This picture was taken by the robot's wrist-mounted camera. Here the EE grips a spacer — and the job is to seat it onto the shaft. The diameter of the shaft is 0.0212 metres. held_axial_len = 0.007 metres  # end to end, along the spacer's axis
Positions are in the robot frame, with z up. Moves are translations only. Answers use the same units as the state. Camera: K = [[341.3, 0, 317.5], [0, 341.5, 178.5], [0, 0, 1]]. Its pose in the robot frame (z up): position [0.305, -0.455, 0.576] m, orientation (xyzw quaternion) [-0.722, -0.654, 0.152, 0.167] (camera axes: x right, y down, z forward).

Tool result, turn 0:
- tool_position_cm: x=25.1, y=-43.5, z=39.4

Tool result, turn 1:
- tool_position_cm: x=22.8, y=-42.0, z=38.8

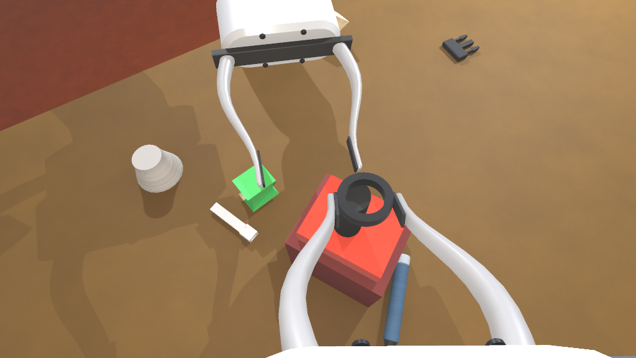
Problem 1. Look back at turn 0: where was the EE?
x=25.1, y=-43.5, z=39.4

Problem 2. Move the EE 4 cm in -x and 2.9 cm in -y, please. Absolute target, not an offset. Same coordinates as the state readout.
x=18.8, y=-44.9, z=38.8
